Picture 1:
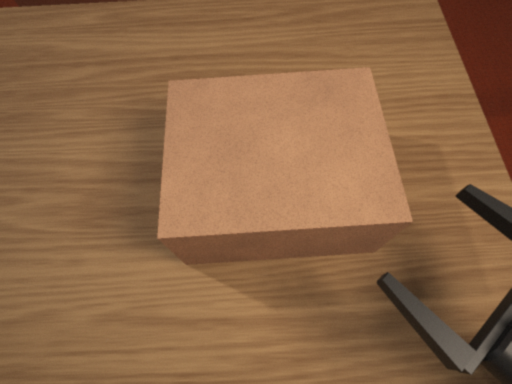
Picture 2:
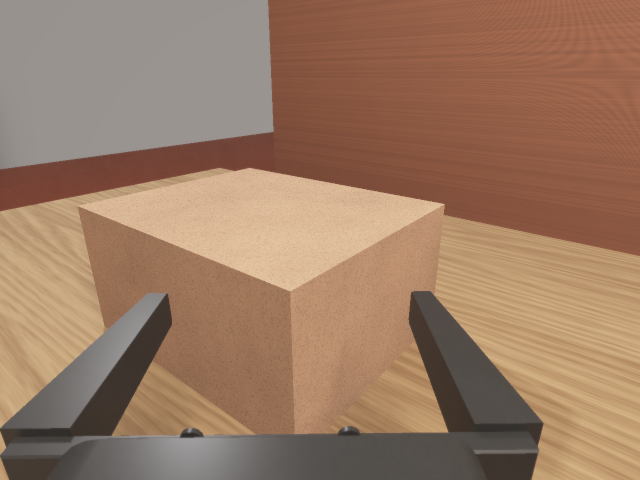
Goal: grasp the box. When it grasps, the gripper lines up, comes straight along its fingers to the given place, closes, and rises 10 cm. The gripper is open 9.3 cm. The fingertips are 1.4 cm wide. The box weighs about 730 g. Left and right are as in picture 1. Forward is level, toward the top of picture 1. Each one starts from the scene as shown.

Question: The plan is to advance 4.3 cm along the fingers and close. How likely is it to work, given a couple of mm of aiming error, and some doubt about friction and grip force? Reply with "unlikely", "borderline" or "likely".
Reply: unlikely

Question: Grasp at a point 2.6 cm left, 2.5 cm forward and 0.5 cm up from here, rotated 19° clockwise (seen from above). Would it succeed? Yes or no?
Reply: No

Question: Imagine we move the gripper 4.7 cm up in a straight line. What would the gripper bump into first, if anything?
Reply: Nothing
